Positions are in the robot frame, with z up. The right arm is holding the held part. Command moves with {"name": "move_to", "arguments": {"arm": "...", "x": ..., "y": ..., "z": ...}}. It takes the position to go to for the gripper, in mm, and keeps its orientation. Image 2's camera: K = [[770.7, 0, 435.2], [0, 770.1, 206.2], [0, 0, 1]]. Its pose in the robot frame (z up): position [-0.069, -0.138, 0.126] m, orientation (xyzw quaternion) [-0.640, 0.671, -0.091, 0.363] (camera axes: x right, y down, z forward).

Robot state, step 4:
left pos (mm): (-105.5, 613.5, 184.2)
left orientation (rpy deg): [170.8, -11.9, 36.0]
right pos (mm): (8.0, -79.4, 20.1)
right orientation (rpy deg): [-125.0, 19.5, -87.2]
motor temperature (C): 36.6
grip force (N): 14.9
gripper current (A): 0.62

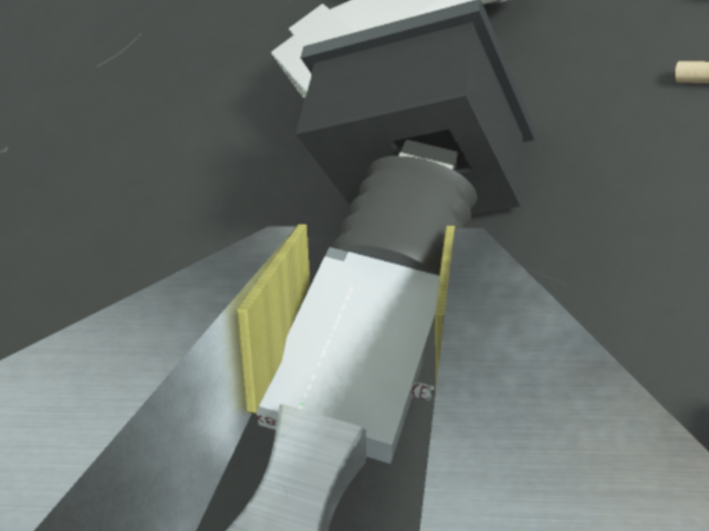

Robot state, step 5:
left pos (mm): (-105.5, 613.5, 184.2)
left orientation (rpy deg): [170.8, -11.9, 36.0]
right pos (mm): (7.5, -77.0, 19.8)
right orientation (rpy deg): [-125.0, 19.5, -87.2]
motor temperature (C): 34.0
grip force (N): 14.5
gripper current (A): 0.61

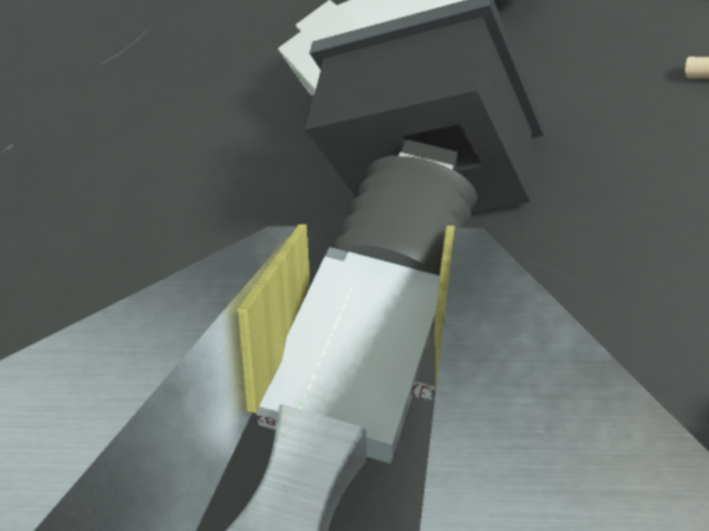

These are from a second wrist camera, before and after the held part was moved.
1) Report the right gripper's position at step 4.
(8.0, -79.4, 20.1)
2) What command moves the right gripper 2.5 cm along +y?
{"name": "move_to", "arguments": {"arm": "right", "x": 7.5, "y": -52.0, "z": 19.8}}
